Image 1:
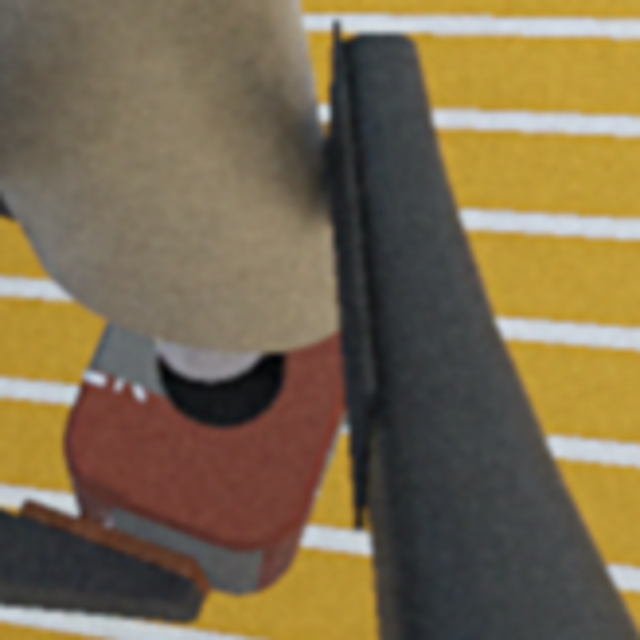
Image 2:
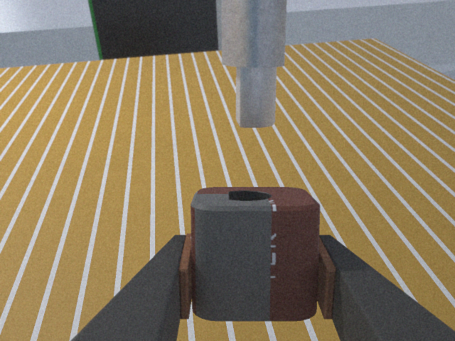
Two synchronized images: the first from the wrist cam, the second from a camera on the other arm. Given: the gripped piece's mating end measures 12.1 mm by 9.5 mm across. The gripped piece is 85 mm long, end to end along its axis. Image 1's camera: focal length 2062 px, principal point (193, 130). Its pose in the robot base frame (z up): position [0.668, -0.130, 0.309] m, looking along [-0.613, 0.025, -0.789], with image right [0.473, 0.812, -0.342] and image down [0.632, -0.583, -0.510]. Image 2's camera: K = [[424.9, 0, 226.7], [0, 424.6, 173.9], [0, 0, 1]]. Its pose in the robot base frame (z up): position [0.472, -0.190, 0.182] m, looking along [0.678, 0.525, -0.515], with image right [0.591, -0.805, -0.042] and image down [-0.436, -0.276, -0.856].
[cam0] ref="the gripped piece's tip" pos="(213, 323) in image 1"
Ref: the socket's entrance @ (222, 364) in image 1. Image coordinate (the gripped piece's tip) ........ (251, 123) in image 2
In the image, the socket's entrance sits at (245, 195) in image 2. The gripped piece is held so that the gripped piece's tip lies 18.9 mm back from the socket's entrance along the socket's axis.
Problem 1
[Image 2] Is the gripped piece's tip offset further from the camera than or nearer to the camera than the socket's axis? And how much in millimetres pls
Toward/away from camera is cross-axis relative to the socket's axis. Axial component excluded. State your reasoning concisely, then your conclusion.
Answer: Image 2: leading end at (251, 123), socket at (245, 195)
Image 1: leading end at (213, 323), socket at (222, 364)
Let g be the gap along the axis, d the offset away from image 2's camera, and s the offset to the right in image 2
s ≈ 1.4 mm
In image 2 it looks 18.4 mm out along the axis: 0.98 g + 0.2 d = 18.4
In image 1 it looks -1.1 mm across the axis (right is positive): 0.93 d - 0.36 s = -1.1
Solving: g = 18.9 mm, d = -0.6 mm
Final answer: Nearer, 0.6 mm
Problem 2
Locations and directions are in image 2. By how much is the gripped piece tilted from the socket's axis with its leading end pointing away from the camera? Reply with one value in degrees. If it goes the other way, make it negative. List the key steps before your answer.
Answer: If it were straight, the gripped piece would be seen about 88° from end-on
It's seen about 80° from end-on
Its tail end leans 88 - 80 = 8° nearer to the camera, so its leading end points further from the camera
Final answer: 8
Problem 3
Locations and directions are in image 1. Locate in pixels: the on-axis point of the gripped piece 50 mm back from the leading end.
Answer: (130, 106)
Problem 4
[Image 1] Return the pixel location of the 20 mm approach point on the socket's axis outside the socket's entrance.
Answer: (224, 310)
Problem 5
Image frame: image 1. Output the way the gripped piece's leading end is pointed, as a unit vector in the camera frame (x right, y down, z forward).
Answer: [0.14, 0.42, 0.90]
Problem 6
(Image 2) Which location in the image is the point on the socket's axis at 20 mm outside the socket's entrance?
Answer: (245, 119)
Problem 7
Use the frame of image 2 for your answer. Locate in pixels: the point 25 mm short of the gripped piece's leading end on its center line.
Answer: (252, 20)
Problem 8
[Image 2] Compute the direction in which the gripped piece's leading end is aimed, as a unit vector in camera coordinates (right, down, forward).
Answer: [0.00, 0.96, 0.29]
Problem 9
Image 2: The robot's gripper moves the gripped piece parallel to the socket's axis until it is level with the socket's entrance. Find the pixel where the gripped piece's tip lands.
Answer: (250, 195)
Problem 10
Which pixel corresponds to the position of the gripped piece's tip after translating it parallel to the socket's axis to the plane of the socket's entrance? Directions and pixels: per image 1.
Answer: (211, 373)
